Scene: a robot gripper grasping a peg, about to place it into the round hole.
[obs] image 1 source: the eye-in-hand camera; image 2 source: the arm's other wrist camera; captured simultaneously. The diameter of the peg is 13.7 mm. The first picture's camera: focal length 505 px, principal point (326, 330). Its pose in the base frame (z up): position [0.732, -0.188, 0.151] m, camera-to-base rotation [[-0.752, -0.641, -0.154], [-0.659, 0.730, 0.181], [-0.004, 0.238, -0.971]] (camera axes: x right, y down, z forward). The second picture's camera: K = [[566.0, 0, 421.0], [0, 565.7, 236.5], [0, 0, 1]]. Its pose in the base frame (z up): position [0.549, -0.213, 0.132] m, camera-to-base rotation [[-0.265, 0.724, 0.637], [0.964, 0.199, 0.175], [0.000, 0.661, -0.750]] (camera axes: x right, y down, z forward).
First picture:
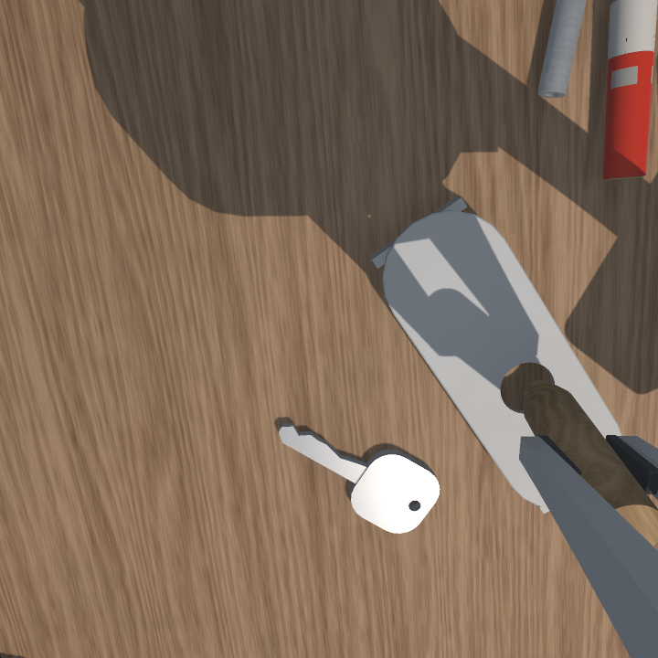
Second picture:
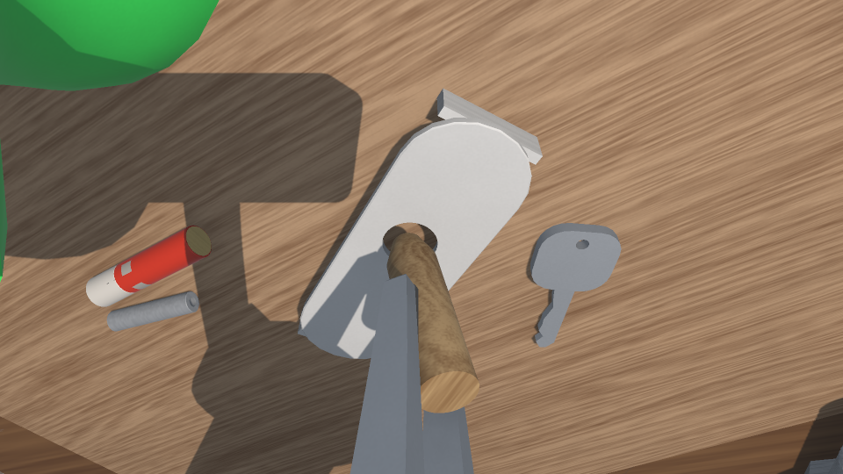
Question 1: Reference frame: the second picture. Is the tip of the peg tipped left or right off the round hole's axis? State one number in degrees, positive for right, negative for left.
-11

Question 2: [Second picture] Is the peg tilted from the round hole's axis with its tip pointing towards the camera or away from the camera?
Away

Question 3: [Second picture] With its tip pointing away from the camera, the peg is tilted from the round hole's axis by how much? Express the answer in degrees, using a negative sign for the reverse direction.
4

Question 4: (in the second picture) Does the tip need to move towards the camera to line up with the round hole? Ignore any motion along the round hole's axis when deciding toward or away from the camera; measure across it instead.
No

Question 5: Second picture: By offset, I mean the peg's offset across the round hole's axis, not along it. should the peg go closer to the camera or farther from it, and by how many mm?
farther from the camera, 2.0 mm
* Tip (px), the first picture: (538, 392)
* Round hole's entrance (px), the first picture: (527, 388)
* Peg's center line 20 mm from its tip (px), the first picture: (566, 435)
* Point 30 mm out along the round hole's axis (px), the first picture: (576, 433)
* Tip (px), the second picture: (407, 244)
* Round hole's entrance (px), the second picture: (410, 243)
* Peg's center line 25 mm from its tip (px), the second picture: (424, 307)
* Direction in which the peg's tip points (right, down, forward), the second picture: [-0.19, -0.60, 0.78]
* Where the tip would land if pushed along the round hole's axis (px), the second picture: (407, 238)
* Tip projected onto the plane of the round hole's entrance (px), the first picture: (535, 389)
